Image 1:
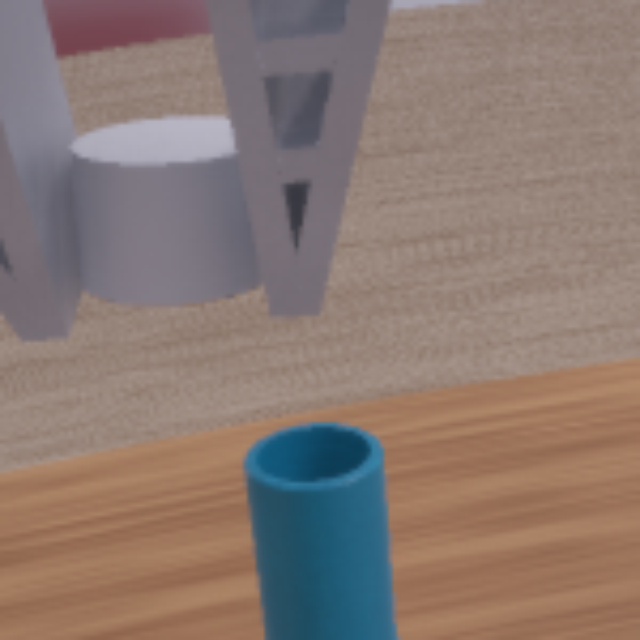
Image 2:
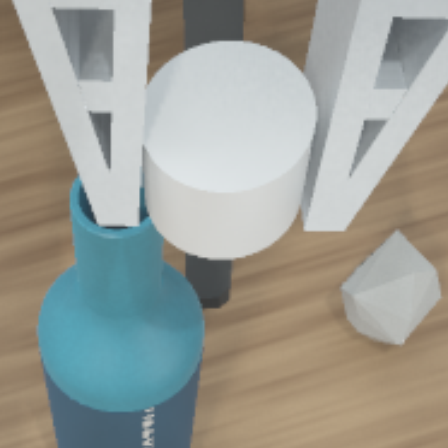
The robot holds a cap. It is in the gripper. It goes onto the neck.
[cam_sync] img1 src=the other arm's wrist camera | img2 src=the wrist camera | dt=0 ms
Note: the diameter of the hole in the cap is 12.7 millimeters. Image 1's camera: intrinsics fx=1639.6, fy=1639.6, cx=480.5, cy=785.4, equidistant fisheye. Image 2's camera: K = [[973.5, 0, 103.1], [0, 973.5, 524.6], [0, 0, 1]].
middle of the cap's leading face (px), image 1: x=177, y=276
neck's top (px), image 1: x=313, y=453
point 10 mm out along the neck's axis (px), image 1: x=302, y=339
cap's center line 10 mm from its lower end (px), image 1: x=172, y=158
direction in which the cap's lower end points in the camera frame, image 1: [-0.03, 0.81, 0.59]
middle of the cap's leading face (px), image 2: x=222, y=190
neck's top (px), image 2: x=117, y=196
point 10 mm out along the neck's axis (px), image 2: x=115, y=136
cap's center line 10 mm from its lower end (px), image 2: x=226, y=126
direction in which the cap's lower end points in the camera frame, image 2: [0.09, 0.26, 0.96]
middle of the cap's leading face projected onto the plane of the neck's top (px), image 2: x=213, y=260
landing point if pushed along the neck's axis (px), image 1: x=194, y=409
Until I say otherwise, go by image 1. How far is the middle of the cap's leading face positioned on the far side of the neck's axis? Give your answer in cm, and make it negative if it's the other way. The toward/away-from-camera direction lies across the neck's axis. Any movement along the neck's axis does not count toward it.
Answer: 1.06
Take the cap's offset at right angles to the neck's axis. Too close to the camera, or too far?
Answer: Too far.
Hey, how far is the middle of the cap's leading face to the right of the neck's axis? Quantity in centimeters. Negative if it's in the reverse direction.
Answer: -0.92
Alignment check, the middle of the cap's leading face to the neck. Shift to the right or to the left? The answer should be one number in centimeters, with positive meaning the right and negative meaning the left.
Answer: 0.92
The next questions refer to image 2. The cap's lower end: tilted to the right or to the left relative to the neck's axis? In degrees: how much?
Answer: 3° right
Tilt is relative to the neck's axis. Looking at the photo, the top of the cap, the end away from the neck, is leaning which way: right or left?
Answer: left
